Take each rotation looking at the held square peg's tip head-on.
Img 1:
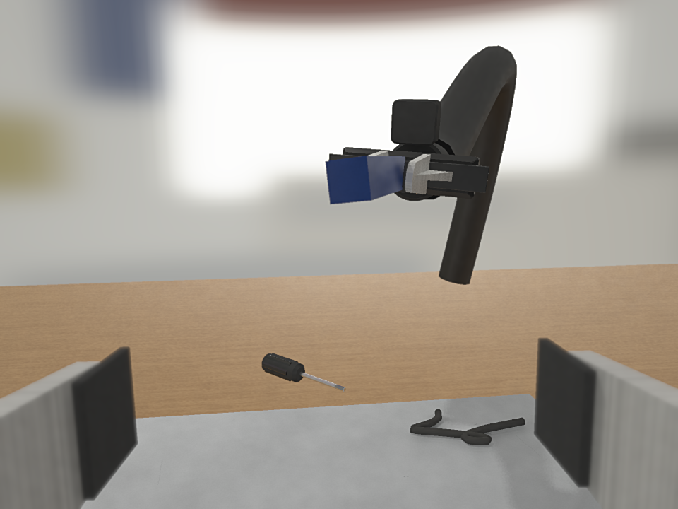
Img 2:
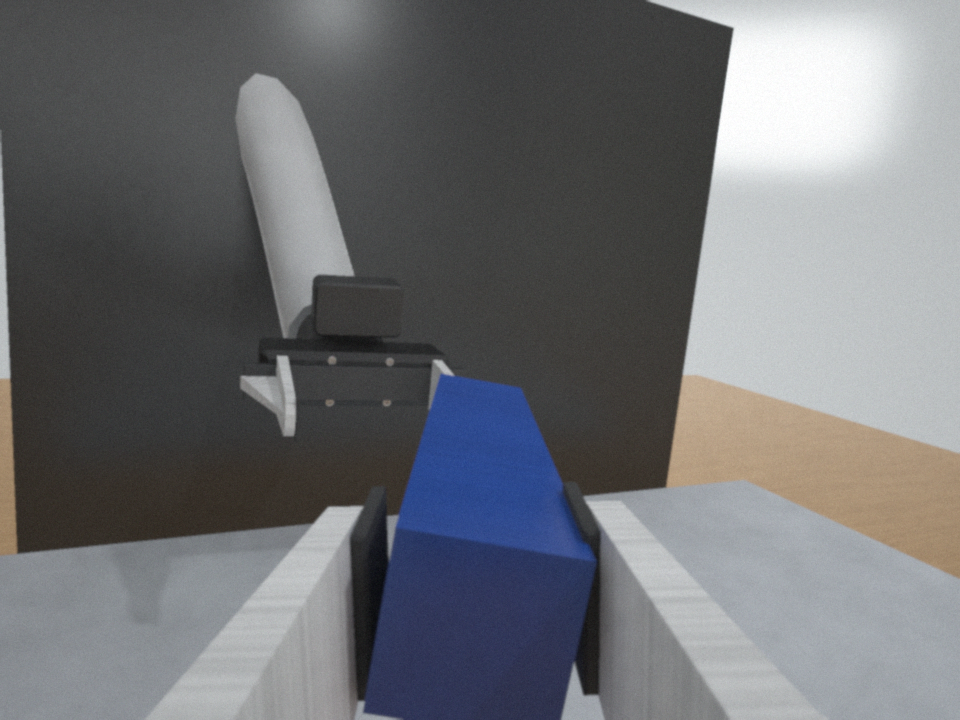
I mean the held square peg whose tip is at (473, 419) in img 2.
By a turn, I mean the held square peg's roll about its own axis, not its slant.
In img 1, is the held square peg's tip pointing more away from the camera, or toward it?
toward
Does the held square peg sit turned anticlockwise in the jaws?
yes
